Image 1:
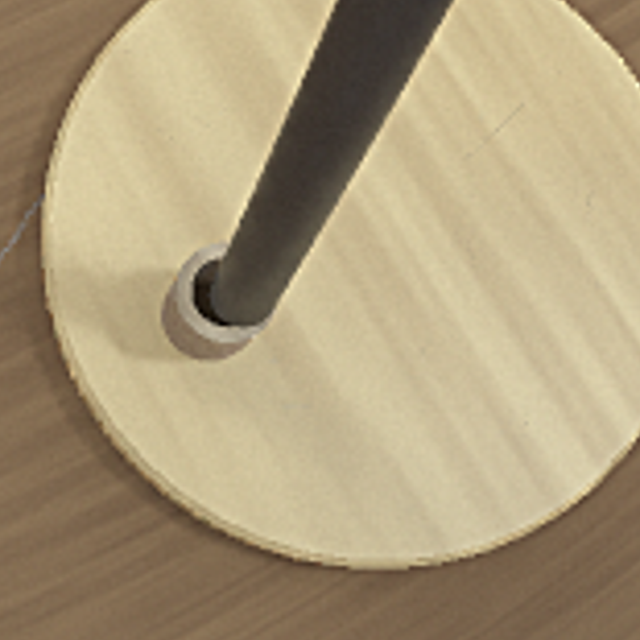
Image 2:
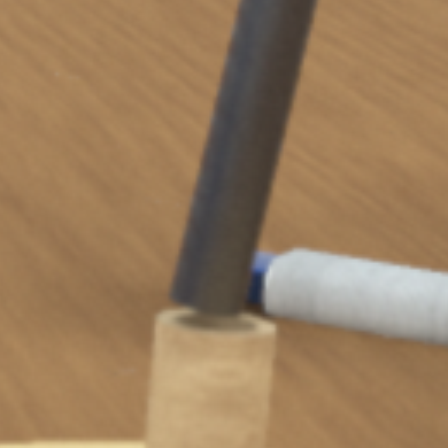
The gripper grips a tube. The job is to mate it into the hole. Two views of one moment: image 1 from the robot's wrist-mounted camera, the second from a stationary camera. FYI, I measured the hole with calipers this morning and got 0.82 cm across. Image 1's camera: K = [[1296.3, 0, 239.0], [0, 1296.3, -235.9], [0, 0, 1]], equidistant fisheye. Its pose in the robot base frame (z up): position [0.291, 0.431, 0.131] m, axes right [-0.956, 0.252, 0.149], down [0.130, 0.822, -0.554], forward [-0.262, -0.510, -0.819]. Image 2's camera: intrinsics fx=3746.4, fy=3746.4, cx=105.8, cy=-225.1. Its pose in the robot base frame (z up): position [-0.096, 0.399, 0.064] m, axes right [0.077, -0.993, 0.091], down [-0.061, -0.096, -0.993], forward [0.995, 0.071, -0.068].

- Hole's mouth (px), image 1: (227, 291)
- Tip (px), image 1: (242, 296)
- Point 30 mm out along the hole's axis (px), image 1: (274, 231)
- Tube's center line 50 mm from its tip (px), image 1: (351, 86)
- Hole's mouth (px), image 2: (216, 322)
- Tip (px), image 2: (205, 304)
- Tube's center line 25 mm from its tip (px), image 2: (264, 58)
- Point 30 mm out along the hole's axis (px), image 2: (245, 18)
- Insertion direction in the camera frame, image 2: [-0.09, 0.99, 0.07]
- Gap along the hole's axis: 2.0 mm
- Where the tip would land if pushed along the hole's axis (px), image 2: (203, 323)
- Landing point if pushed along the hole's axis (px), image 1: (239, 299)
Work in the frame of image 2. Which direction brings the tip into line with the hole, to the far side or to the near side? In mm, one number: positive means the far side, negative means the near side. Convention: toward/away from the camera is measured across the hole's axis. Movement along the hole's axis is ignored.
+1.1
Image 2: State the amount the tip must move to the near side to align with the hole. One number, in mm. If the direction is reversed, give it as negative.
-1.1
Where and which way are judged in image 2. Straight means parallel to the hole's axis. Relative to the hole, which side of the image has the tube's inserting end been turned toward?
Left
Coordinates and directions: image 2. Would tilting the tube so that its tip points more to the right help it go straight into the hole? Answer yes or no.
yes
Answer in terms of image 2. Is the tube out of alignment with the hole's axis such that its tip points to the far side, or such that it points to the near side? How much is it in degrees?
Far side, 3°
